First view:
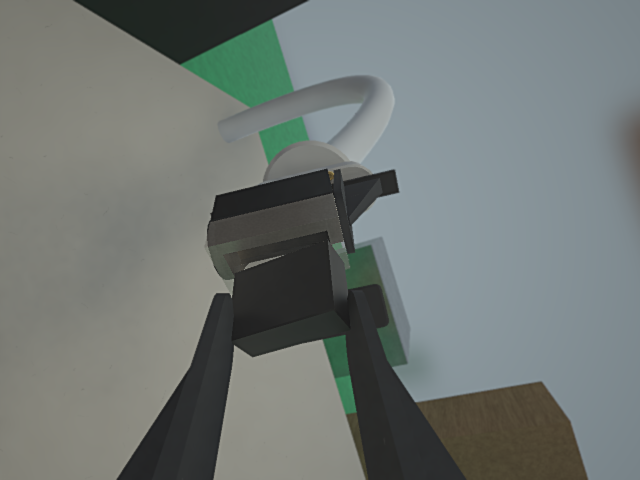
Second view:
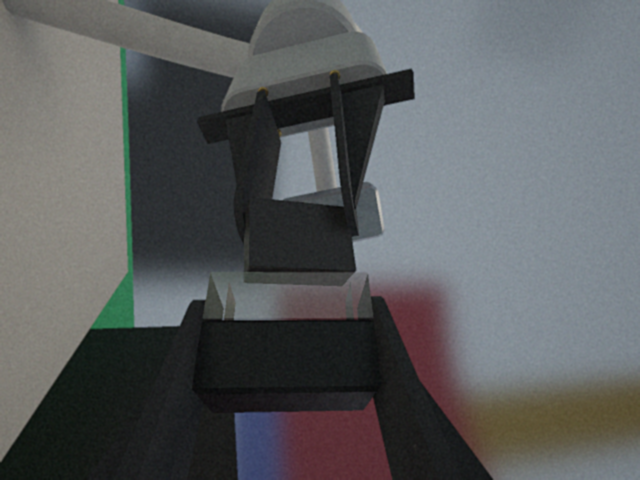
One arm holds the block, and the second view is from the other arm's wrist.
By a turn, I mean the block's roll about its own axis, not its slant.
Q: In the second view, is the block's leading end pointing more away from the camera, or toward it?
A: Toward

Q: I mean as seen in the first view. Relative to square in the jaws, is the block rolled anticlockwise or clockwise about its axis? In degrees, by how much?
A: 28.6° anticlockwise

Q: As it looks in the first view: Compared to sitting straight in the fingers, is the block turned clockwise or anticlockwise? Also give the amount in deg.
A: 28.6° anticlockwise
